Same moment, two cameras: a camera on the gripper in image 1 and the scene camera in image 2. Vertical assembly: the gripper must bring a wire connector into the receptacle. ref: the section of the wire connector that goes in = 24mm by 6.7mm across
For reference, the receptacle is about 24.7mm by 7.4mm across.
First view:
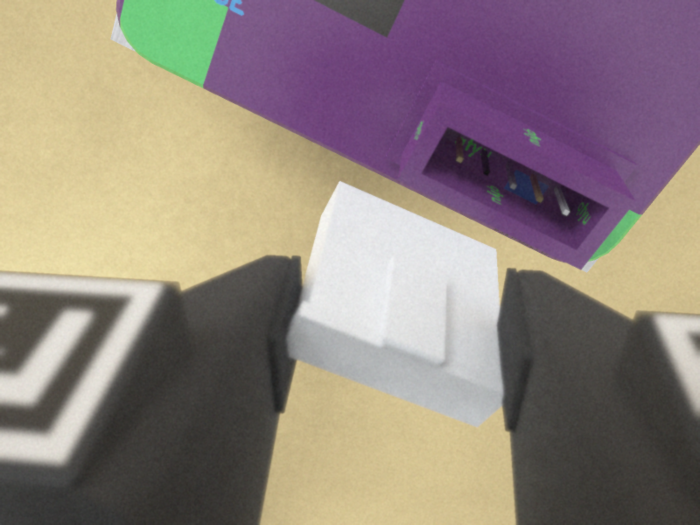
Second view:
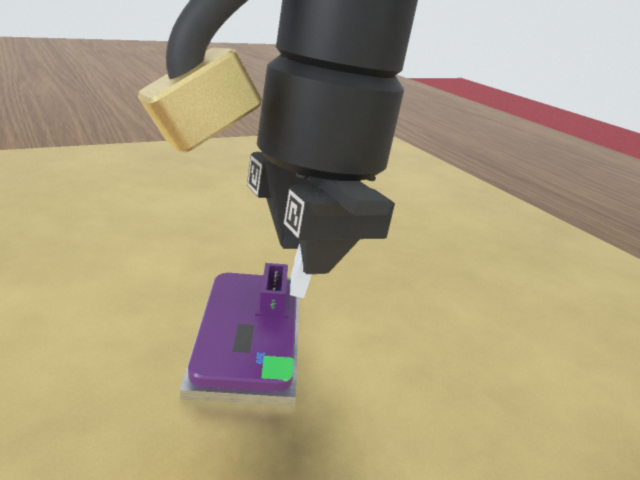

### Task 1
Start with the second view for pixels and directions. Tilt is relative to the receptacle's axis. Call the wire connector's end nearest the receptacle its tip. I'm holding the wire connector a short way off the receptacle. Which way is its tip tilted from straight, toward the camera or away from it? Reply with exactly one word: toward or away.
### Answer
toward
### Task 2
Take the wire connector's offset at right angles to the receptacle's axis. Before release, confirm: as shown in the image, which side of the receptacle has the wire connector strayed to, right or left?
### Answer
Right
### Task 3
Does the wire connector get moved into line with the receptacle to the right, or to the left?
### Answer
left
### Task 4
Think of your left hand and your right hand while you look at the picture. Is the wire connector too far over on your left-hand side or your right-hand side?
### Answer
It's too far over on the right-hand side.
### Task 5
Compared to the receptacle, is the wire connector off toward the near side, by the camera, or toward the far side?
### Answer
Toward the near side, 10.2 mm.
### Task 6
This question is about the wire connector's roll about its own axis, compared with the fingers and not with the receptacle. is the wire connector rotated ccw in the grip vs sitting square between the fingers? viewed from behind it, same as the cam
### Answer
no
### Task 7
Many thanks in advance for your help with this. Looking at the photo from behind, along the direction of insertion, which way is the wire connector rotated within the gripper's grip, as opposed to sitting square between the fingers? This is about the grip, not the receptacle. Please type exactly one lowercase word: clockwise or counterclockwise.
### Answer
clockwise
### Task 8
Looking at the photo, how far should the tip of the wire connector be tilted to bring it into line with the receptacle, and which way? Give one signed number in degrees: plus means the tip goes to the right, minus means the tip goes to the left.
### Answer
11.5°
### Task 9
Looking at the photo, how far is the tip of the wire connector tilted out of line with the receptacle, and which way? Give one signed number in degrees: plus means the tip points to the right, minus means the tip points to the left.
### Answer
-11.5°
